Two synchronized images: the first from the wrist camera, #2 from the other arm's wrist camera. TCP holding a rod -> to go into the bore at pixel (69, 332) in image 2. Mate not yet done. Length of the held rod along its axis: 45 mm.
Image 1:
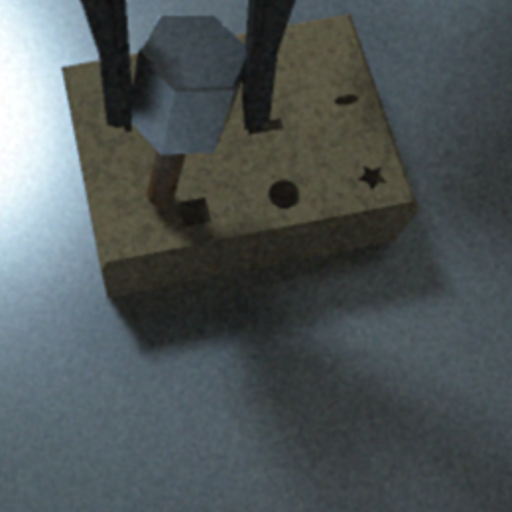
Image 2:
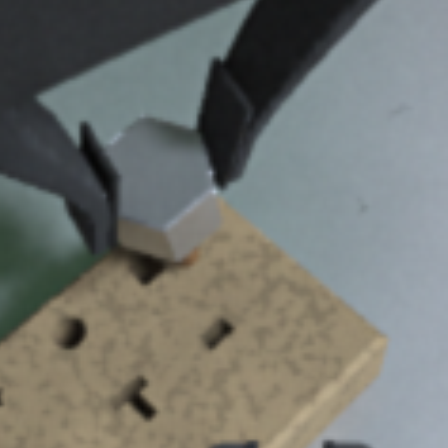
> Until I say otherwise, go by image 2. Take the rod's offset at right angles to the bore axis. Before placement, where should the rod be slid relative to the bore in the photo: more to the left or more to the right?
It should be slid more to the left.
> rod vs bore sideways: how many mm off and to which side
27.2 mm, right
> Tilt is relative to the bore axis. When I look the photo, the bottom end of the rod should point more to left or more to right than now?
left
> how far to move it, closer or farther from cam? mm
closer, 9.5 mm
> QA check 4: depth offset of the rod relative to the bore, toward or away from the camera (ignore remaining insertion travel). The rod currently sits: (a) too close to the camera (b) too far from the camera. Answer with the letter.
b
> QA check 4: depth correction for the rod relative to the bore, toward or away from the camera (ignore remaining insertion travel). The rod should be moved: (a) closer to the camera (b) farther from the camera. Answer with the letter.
a
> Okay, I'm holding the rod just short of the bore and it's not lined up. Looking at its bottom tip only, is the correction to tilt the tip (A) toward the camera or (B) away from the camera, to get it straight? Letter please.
A
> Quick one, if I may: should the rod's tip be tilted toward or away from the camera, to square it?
Toward
